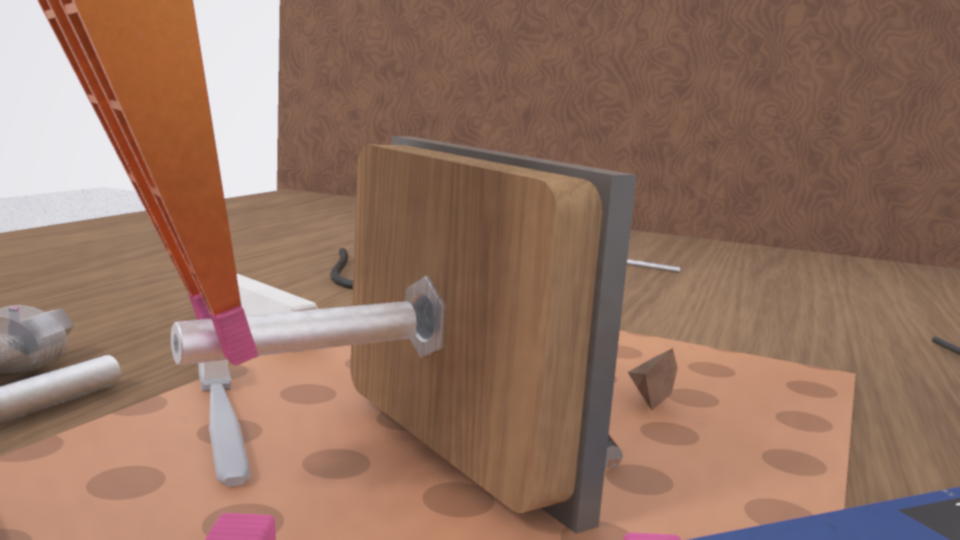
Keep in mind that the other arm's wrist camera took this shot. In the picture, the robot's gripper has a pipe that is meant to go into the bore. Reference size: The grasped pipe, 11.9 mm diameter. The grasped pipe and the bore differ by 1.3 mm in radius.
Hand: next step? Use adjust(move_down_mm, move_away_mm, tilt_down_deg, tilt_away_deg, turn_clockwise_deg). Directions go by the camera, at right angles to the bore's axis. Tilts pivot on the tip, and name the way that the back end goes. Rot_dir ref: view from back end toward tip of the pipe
adjust(-0.2, -0.2, 0, 0, 0)
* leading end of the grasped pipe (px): (407, 319)
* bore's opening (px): (422, 317)
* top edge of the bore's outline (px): (420, 295)
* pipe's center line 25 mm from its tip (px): (334, 327)
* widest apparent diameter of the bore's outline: 44 px
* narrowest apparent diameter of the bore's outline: 22 px
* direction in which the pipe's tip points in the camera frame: [0.83, -0.06, 0.55]
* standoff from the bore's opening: 5.4 mm
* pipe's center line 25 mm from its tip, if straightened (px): (334, 327)
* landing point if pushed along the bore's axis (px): (422, 318)
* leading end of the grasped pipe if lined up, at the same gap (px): (407, 319)
